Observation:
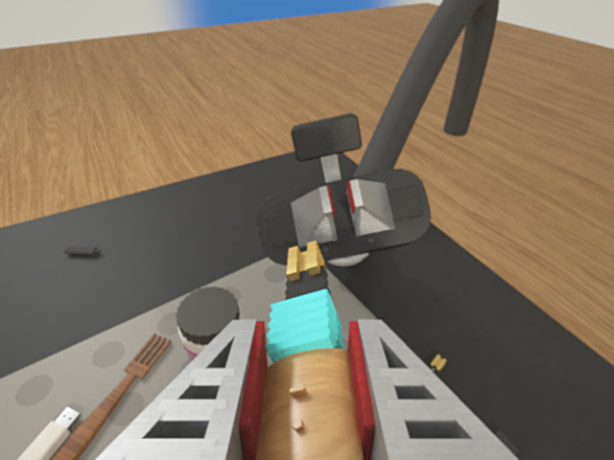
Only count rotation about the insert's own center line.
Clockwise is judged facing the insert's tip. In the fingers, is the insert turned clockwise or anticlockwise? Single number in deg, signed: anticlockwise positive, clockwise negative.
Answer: -19
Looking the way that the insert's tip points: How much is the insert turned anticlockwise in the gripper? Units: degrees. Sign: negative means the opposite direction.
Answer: 19
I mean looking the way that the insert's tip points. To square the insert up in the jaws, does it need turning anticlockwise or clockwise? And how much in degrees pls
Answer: Clockwise, 19°
